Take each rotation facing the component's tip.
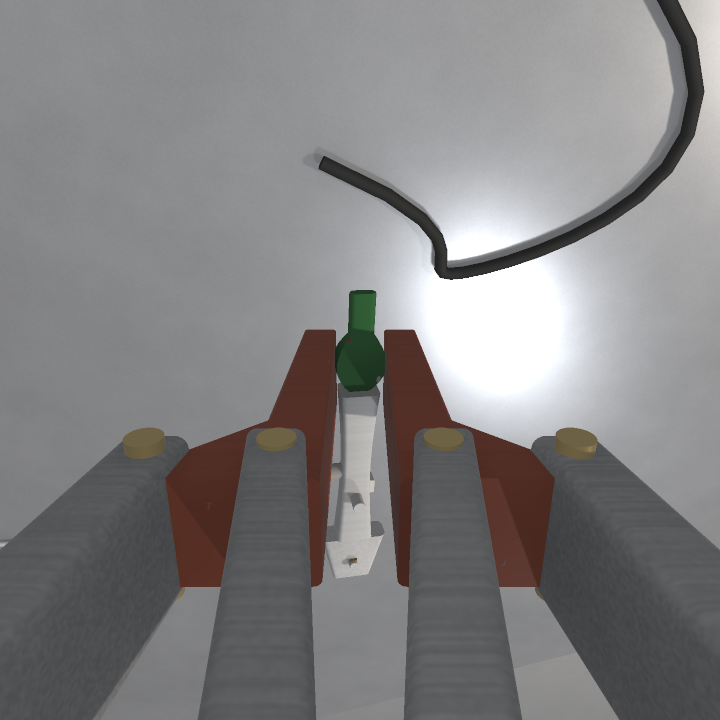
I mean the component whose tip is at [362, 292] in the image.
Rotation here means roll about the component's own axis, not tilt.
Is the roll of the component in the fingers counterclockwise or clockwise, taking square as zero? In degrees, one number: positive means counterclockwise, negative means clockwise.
12
